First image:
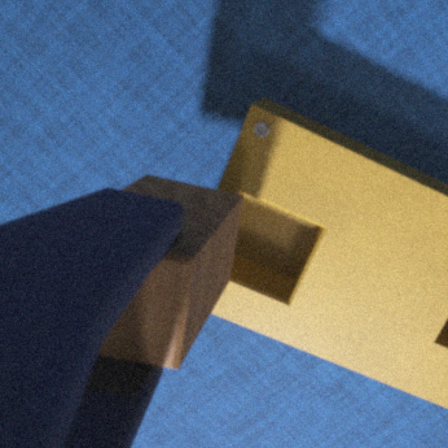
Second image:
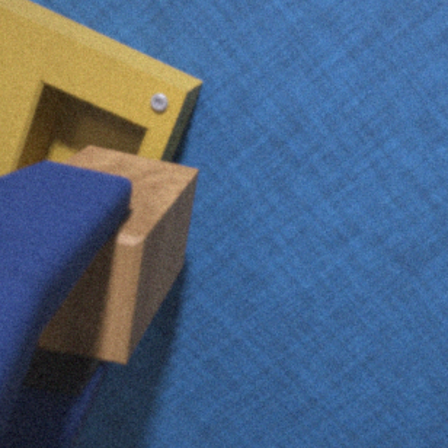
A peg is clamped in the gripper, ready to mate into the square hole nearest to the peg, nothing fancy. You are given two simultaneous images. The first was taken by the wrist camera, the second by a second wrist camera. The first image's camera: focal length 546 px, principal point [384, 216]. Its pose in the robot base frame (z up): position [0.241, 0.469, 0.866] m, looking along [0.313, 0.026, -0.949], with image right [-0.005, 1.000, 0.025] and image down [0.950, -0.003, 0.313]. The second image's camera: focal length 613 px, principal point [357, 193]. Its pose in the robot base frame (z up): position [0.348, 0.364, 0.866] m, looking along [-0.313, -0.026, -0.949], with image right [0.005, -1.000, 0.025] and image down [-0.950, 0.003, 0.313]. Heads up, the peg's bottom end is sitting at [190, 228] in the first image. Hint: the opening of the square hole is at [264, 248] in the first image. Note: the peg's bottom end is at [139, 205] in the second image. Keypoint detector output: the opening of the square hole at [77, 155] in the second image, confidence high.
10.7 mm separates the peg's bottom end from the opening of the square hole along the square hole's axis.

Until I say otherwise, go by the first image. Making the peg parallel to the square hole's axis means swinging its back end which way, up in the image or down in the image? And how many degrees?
0°
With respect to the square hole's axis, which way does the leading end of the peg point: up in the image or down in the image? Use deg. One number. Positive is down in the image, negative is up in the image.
0
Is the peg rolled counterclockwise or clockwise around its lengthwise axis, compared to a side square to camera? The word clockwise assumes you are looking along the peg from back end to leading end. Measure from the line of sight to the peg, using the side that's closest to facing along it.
counterclockwise
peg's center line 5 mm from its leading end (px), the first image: [185, 233]
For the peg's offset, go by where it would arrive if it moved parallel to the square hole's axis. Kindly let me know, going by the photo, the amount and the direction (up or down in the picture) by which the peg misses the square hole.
Up, 11.0 mm
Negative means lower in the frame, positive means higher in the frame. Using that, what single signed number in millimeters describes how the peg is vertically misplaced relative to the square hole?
+11.0 mm
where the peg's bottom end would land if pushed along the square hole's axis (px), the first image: [201, 216]
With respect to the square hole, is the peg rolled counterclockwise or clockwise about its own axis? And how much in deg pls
12° counterclockwise
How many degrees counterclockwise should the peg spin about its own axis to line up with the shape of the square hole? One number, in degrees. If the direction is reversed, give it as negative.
-12
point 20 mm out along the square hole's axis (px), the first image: [251, 275]
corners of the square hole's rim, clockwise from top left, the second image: [42, 84], [145, 130], [111, 220], [11, 178]
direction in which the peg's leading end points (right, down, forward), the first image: [-0.03, -0.31, 0.95]
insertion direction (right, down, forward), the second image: [-0.03, -0.31, 0.95]
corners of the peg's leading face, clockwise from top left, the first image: [152, 178], [240, 197], [227, 275], [143, 257]
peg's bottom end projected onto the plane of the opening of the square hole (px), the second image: [151, 193]
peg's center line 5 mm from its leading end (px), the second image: [133, 212]
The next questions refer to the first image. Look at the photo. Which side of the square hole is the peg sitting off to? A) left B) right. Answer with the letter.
A
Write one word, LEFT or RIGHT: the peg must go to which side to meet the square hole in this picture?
RIGHT
